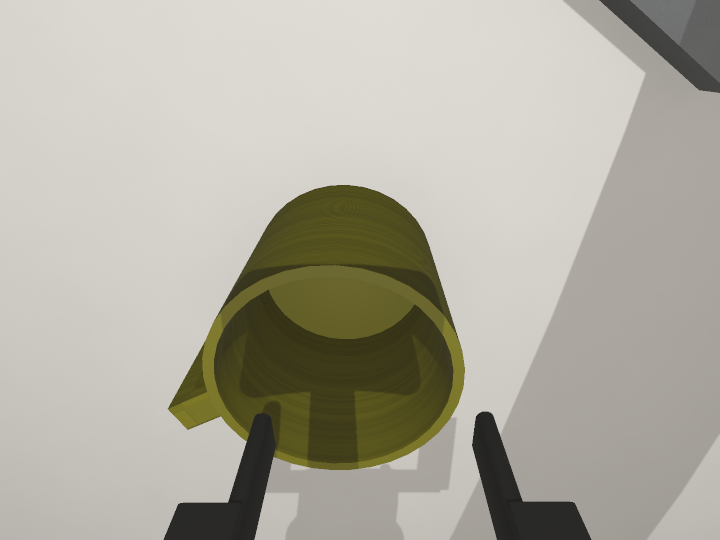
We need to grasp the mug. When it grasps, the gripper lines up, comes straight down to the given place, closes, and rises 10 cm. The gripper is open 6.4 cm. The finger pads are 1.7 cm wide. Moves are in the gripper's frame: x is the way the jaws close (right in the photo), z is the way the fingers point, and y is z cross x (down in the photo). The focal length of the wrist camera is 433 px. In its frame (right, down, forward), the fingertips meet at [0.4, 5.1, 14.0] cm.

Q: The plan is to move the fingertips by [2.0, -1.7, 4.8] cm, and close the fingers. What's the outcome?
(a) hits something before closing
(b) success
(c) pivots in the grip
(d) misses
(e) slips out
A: b

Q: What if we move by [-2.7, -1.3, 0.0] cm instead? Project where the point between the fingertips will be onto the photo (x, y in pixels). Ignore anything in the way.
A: [284, 398]

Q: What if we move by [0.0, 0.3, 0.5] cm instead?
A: [372, 422]

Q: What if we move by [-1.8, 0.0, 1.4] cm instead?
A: [322, 398]

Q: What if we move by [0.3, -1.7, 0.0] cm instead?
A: [381, 388]
